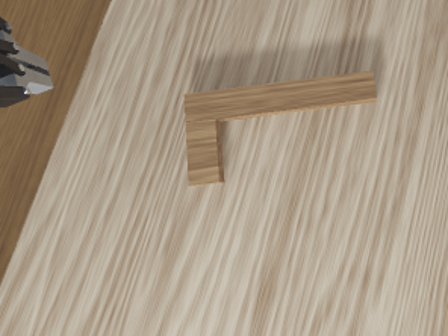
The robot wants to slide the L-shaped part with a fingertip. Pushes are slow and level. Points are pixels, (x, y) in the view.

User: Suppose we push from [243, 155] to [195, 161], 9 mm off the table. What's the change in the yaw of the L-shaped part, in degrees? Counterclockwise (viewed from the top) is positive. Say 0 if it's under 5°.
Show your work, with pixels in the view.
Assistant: In the view, it goes mostly left.
The center of mass is at [263, 111].
The push's line passes below the center of mass.
Pushing left, below the center of mass, turns it clockwise.
Answer: -8
